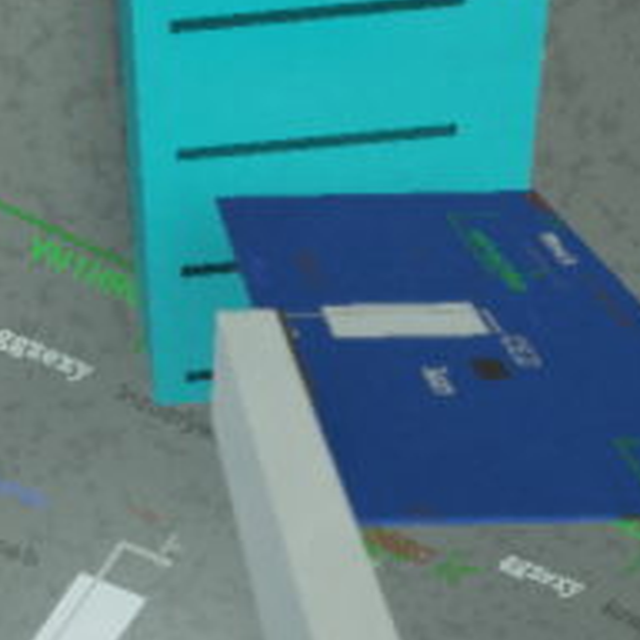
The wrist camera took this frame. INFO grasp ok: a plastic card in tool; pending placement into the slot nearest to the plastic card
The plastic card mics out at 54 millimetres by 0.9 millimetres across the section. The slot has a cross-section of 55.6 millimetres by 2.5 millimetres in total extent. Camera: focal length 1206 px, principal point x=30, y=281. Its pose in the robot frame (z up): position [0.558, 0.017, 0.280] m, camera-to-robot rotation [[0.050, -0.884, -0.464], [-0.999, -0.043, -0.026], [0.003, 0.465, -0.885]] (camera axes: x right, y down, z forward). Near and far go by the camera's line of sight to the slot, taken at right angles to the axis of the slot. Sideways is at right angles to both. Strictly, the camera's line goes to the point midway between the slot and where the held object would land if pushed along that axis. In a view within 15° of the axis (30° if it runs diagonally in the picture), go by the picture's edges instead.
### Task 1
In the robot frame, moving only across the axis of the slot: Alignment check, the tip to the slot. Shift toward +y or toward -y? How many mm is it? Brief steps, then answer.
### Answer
Move to the right ≈ -4.1 mm, along [0.61, -0.80, 0.00]
Move away from the viewer ≈ 3.7 mm, along [-0.80, -0.61, 0.00]
y: -4.1 × -0.8 + 3.7 × -0.61 = 1.0 mm
=> 1.0 mm +y
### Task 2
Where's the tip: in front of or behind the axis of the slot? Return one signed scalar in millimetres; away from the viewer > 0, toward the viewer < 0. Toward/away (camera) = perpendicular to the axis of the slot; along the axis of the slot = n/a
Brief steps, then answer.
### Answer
Tip at x=374, y=195, slot at x=315, y=142
Gap along the axis ≈ 38.1 mm
Pushed straight in, it lands at x=325, y=117
Its miss has a component of 16.9 px toward the viewer
Scale that way ≈ 4.59 px/mm
Offset = 16.9 / 4.59 = 3.7 mm
=> -3.7
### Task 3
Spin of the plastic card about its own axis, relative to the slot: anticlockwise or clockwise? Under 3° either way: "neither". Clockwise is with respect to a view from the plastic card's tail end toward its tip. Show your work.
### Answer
Across its tip, its midline runs from x=223, y=198 to x=526, y=192
Matched to the slot, that would run from x=223, y=208 to x=527, y=181
So it's rolled about 5° clockwise
=> clockwise
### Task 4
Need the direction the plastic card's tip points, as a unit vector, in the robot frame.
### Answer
[0.00, 0.00, -1.00]
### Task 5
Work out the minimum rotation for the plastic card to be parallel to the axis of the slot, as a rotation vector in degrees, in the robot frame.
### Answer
[0, 0, 0]
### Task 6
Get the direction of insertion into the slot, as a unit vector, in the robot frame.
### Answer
[0.00, 0.00, -1.00]
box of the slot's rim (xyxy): [175, 123, 457, 161]
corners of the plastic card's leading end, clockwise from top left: x=223, y=195, x=526, y=189, x=525, y=194, x=223, y=200
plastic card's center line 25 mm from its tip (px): x=417, y=261
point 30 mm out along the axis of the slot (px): x=351, y=204
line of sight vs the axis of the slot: 25°
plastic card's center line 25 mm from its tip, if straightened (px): x=416, y=261
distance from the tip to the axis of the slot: 5.5 mm
